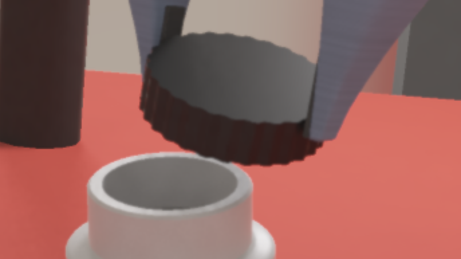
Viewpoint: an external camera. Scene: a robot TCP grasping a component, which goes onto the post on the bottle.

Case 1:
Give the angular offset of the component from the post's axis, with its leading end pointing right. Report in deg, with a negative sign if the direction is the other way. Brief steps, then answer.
Leading end at (232, 117)
10 mm back along its center line: (239, 84)
If it were straight, that would be at (232, 82)
The difference has a component of 6.8 px right
At about 3.76 px/mm, that's 6.8 / 3.76 = 1.8 mm
Its tail end leans asin(1.8 / 10) = 10° that way, so its leading end points left
Answer: -10
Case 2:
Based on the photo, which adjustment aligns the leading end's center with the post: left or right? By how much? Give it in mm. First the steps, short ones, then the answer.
Leading end at (232, 117), post at (169, 182)
Gap along the axis ≈ 16.8 mm
Pushed straight on, it lands at (232, 175)
Its miss has a component of 62.3 px right
Scale that way ≈ 3.67 px/mm
Offset = 62.3 / 3.67 = 17.0 mm
Answer: left, 17.0 mm
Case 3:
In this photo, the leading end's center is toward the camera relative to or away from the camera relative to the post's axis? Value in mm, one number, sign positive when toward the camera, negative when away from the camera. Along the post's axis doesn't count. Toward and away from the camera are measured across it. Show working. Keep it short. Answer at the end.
Leading end at (232, 117), post at (169, 182)
Gap along the axis ≈ 16.8 mm
Pushed straight on, it lands at (232, 175)
Its miss has a component of 6.8 px away from the camera
Scale that way ≈ 1.44 px/mm
Offset = 6.8 / 1.44 = 4.7 mm
Answer: -4.7
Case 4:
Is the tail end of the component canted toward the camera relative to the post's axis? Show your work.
Leading end at (232, 117)
10 mm back along its center line: (239, 84)
If it were straight, that would be at (232, 82)
The difference has a component of 1.5 px toward the camera
At about 1.27 px/mm, that's 1.5 / 1.27 = 1.2 mm
Its tail end leans asin(1.2 / 10) = 7° that way, so its leading end points away from the camera
Answer: yes
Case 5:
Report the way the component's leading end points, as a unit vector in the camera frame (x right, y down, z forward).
[-0.16, 0.83, 0.53]
